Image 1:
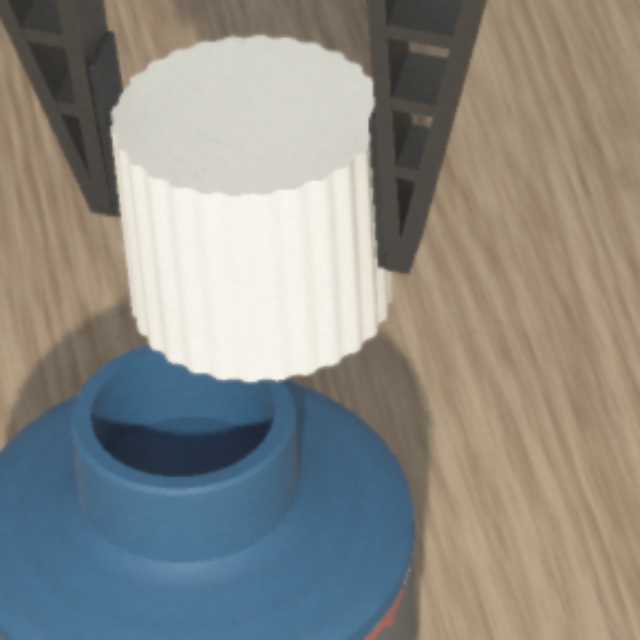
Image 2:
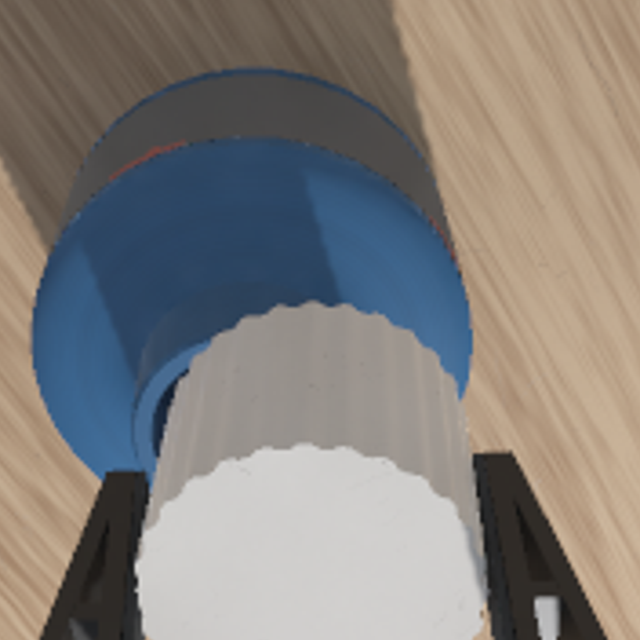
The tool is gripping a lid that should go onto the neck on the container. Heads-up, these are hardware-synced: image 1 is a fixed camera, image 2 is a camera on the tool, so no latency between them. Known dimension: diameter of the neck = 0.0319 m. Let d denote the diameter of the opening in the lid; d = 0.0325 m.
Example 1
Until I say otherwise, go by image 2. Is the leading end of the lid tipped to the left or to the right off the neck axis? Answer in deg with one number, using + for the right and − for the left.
2

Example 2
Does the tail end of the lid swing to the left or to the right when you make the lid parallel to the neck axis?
Right

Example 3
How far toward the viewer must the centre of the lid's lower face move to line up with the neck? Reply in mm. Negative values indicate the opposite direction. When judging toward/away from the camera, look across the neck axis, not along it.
-10.0

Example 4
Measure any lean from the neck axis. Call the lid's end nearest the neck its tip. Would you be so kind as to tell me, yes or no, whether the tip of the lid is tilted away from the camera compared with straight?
Yes

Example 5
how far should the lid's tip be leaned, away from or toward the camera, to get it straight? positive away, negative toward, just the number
-2°
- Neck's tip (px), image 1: (183, 411)
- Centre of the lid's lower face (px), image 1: (262, 296)
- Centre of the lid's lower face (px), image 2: (317, 439)
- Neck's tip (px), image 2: (247, 436)
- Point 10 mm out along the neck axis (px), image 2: (245, 478)
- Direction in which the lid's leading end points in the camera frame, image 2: [0.11, -0.50, 0.86]
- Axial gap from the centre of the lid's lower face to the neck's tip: 16.2 mm
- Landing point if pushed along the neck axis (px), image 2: (314, 371)
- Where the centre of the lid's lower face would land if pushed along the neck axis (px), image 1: (266, 379)
